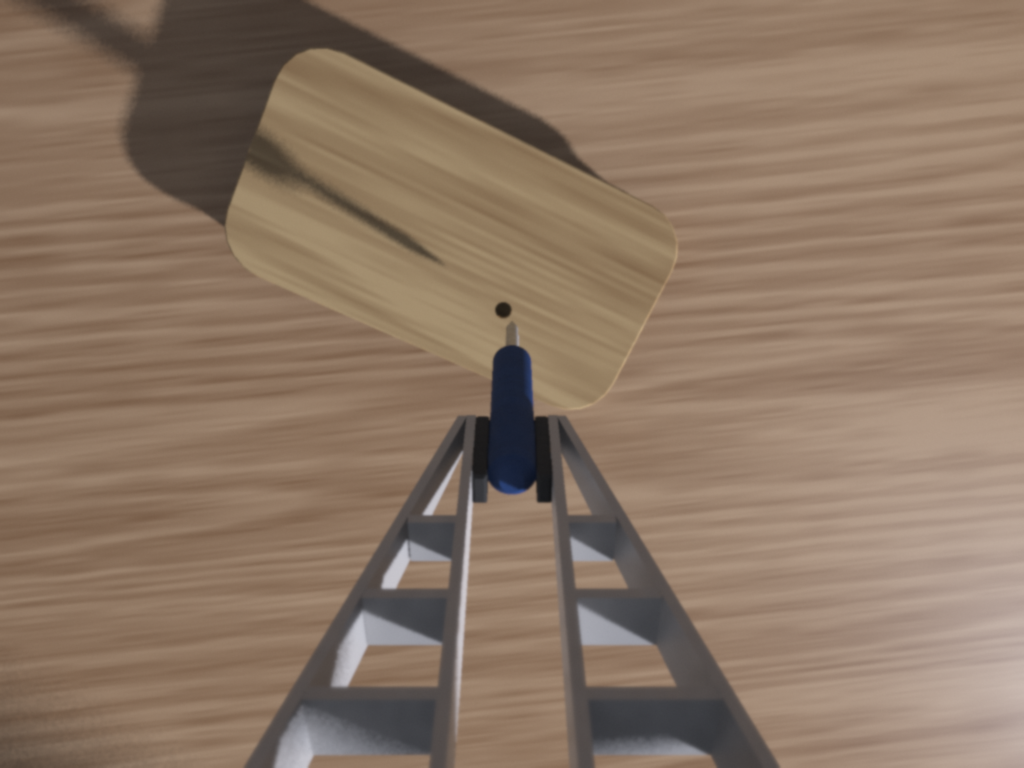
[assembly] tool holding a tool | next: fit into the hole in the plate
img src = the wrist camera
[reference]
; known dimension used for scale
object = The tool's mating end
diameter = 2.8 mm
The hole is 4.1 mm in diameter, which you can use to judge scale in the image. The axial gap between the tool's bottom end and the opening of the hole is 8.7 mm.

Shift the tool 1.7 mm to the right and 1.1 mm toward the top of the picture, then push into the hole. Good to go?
No. That move goes the wrong way. Swing the tool's tail end 2.4° to the right and 13.4° toward the top of the picture, pivoting on its leading end. Move the tool 1.7 mm to the left and 1.1 mm toward the top of the picture. Then slide it straight in.

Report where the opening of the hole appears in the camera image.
(503, 310)

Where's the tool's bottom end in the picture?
(511, 321)

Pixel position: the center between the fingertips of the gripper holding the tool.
(512, 428)

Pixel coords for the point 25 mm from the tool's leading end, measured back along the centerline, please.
(511, 373)

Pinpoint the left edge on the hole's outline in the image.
(494, 310)

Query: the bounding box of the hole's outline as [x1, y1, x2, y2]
[494, 301, 511, 318]

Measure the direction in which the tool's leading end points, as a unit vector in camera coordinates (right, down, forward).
[0.00, -0.49, 0.87]

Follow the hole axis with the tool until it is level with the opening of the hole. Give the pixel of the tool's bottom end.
(510, 314)

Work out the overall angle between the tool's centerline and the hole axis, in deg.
13.6°
